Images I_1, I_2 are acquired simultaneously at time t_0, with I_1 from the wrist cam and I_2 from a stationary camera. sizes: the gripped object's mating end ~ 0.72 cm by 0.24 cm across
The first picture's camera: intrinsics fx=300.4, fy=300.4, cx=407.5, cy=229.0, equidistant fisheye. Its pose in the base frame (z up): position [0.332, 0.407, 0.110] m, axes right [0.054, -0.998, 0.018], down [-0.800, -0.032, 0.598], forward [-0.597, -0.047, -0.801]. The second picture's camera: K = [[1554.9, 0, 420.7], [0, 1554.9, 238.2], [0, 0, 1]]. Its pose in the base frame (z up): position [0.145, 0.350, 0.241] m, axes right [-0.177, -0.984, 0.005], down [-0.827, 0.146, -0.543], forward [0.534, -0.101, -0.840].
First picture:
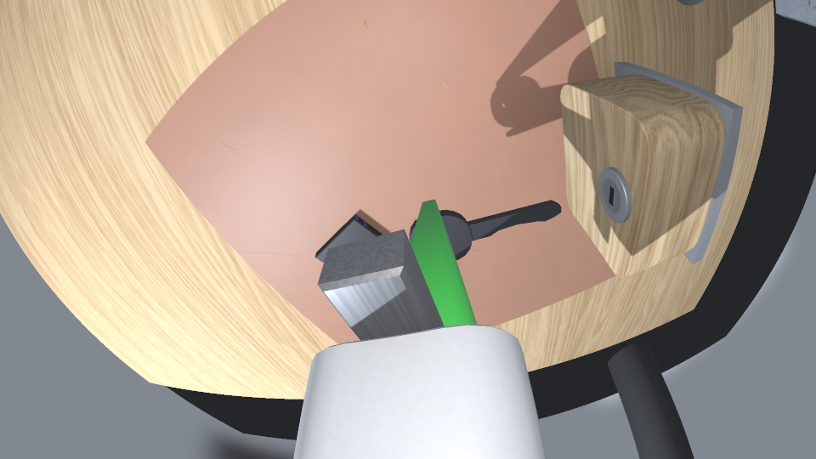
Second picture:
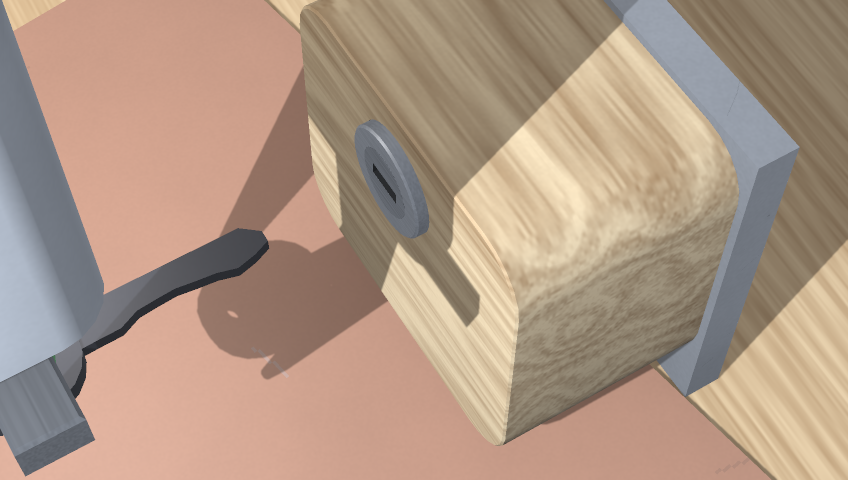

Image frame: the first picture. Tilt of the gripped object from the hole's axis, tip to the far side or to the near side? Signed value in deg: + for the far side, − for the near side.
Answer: -0.9
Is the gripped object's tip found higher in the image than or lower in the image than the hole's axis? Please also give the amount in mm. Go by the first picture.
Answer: higher, 1 mm
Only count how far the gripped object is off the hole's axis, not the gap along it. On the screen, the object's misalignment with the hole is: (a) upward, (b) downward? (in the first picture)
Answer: (a) upward
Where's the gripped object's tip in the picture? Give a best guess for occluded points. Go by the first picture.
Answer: x=560, y=207
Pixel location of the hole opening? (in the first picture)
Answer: x=611, y=196
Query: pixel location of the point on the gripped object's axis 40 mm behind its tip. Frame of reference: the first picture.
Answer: x=452, y=235
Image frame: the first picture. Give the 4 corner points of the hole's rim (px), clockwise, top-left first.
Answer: x=610, y=185, x=614, y=189, x=612, y=206, x=608, y=202
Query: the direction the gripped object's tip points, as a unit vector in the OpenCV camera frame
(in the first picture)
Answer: [0.95, -0.24, -0.18]
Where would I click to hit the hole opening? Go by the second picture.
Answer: x=384, y=182
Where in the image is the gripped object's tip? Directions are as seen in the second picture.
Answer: x=265, y=239
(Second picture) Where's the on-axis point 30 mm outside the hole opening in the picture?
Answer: x=222, y=261
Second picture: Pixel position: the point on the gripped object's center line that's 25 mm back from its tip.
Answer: x=125, y=309
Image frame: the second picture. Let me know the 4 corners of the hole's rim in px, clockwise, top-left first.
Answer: x=372, y=162, x=396, y=194, x=396, y=204, x=373, y=171
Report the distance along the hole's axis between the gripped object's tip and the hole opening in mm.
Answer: 22 mm
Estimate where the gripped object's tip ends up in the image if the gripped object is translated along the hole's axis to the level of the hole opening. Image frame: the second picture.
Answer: x=382, y=182
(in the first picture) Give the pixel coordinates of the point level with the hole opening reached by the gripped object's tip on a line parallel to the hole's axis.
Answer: x=610, y=193
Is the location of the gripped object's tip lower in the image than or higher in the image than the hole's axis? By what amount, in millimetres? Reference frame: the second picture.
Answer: 0 mm
